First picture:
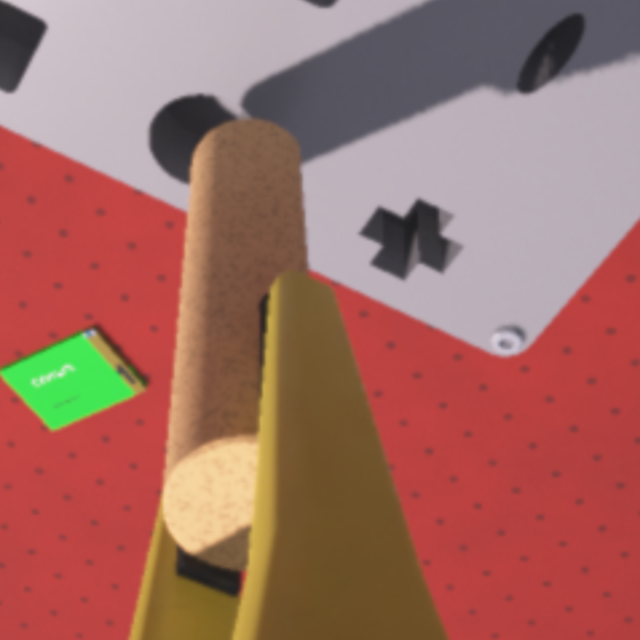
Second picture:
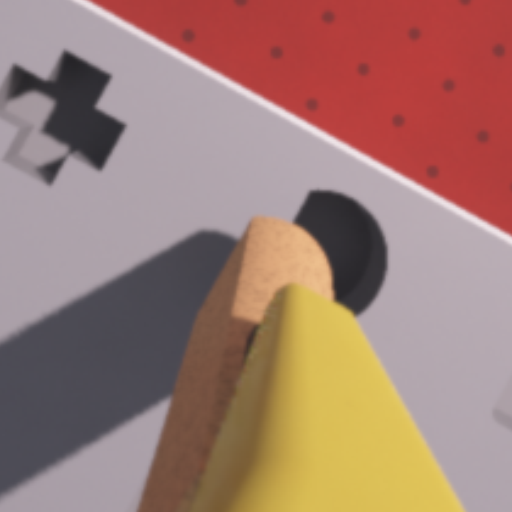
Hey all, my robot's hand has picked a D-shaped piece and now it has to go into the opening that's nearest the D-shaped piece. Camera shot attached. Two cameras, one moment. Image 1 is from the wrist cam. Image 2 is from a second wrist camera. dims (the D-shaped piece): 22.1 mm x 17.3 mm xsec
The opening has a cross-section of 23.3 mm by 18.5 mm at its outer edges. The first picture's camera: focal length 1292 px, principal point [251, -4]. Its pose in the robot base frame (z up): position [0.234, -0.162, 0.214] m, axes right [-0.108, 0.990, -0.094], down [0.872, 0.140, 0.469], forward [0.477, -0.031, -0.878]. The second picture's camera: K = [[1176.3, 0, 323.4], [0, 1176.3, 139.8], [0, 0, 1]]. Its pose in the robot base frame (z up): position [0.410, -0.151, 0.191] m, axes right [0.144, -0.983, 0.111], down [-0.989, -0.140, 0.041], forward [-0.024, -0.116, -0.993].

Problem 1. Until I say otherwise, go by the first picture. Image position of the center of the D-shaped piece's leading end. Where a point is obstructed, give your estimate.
[249, 167]
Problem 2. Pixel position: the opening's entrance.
[204, 142]
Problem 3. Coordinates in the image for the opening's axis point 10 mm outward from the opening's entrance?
[198, 171]
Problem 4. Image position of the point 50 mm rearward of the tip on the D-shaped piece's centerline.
[248, 321]
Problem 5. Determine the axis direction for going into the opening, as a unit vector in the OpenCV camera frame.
[0.09, -0.47, 0.88]
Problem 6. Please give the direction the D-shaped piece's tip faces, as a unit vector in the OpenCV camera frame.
[0.00, -0.36, 0.93]
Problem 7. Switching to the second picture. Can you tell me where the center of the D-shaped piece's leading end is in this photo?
[260, 284]
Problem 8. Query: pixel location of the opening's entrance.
[318, 259]
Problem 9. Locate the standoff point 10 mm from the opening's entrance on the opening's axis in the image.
[325, 268]
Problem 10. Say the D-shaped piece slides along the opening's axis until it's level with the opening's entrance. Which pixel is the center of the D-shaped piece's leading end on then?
[256, 273]
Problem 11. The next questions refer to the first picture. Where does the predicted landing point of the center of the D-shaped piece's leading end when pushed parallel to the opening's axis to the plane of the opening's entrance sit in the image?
[254, 134]
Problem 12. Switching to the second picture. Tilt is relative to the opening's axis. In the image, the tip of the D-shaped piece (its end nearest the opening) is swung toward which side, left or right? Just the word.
right
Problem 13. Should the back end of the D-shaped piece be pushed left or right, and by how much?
Right, 6°
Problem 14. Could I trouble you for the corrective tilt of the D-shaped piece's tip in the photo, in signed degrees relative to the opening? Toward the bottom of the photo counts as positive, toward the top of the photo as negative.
+7°
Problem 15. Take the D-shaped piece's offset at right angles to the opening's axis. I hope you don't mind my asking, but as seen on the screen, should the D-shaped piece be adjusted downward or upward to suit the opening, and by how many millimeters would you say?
Upward, 2.1 mm
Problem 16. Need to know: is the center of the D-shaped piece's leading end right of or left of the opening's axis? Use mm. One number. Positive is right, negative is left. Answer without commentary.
-10.3
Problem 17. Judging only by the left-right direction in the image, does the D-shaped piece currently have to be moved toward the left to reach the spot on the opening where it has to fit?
No
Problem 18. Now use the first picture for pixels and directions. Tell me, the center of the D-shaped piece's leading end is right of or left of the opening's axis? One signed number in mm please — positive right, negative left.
9.7
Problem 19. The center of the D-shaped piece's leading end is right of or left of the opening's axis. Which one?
right
